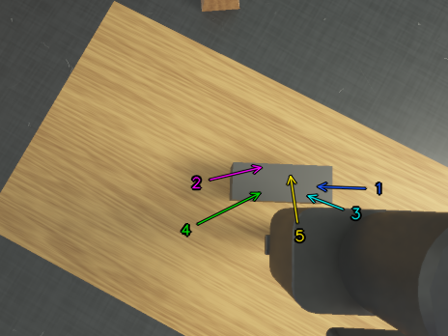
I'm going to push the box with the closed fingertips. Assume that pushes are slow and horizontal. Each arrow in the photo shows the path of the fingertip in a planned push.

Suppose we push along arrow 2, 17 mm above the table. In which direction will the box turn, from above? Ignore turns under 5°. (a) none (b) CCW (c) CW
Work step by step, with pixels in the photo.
The push goes from (209, 179) to (260, 167).
In the photo, it goes mostly right.
The center of mass is at (277, 184).
The push's line passes above the center of mass.
Pushing right, above the center of mass, turns it clockwise.
Answer: c
